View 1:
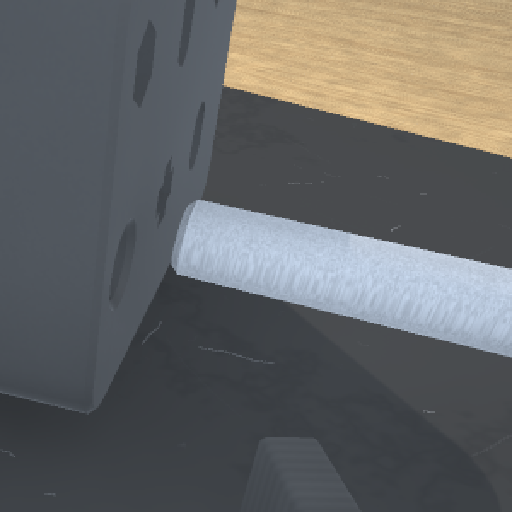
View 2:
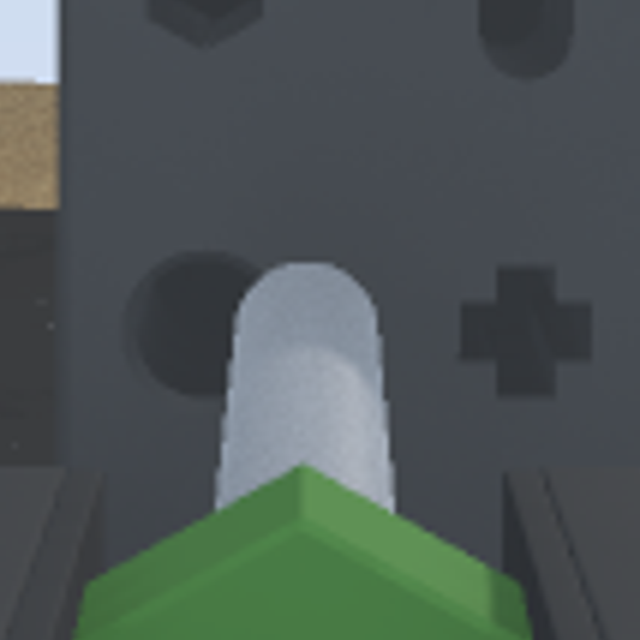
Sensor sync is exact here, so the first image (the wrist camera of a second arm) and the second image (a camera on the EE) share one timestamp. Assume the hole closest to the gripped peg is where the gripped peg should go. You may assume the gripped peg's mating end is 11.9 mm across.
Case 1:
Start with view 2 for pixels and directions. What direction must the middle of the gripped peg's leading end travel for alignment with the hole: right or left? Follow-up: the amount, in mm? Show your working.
Tip at (306, 327), hole at (204, 332)
Gap along the axis ≈ 6.7 mm
Pushed straight in, it lands at (306, 308)
Its miss has a component of 102.1 px right
Scale that way ≈ 11.48 px/mm
Offset = 102.1 / 11.48 = 8.9 mm
=> Left, 8.9 mm
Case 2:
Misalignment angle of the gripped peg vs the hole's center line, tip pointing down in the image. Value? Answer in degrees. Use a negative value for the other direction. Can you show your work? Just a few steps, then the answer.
Tip at (306, 327)
50 mm back along its center line: (304, 571)
If it were straight, that would be at (307, 520)
The difference has a component of 51.5 px down in the image
At about 15.9 px/mm, that's 51.5 / 15.9 = 3.2 mm
Its tail end leans asin(3.2 / 50) = 4° that way, so its tip points up in the image
=> -4
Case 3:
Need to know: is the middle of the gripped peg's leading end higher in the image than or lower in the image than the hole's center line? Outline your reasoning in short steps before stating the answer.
Tip at (306, 327), hole at (204, 332)
Gap along the axis ≈ 6.7 mm
Pushed straight in, it lands at (306, 308)
Its miss has a component of 23.6 px up in the image
Scale that way ≈ 11.44 px/mm
Offset = 23.6 / 11.44 = 2.1 mm
=> Higher
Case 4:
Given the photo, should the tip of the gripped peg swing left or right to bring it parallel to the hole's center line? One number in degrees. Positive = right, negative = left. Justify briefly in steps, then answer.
Tip at (306, 327)
50 mm back along its center line: (304, 571)
If it were straight, that would be at (307, 520)
The difference has a component of 2.5 px left
At about 15.99 px/mm, that's 2.5 / 15.99 = 0.2 mm
Its tail end leans asin(0.2 / 50) = 0° that way
=> 0
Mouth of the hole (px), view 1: (123, 265)
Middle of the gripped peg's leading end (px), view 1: (180, 235)
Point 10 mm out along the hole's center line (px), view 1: (187, 277)
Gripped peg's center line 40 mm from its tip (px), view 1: (449, 298)
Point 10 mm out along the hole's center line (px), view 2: (199, 361)
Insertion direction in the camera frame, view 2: [0.00, -0.02, 1.00]
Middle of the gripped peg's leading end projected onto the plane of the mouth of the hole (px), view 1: (138, 228)
